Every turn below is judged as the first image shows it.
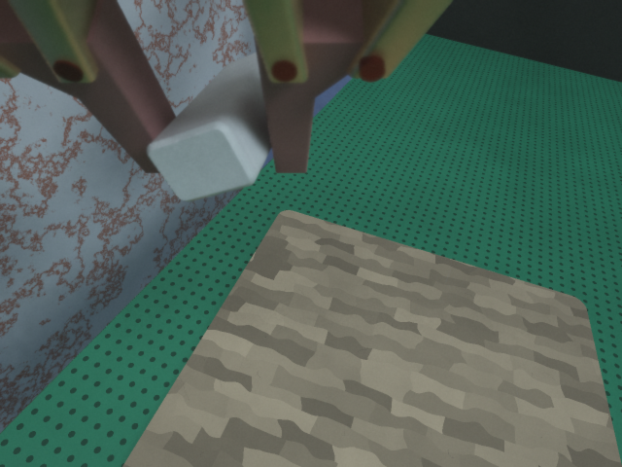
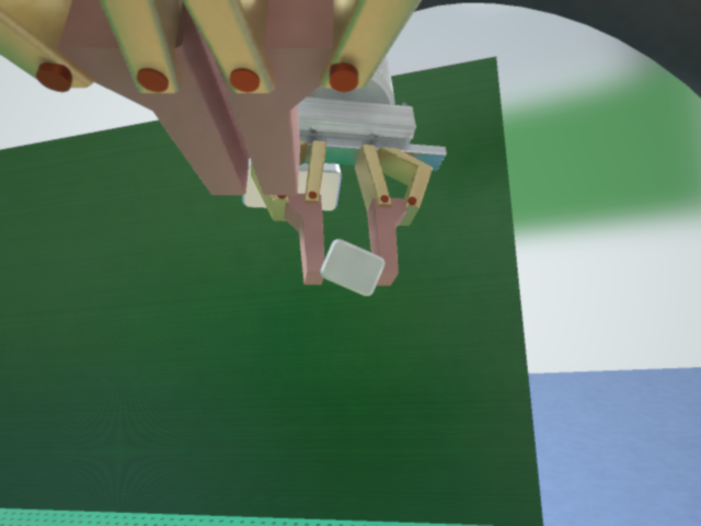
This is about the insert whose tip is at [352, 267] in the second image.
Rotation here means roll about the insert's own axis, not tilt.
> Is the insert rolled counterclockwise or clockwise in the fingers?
counterclockwise

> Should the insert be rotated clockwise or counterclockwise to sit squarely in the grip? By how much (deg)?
22° clockwise
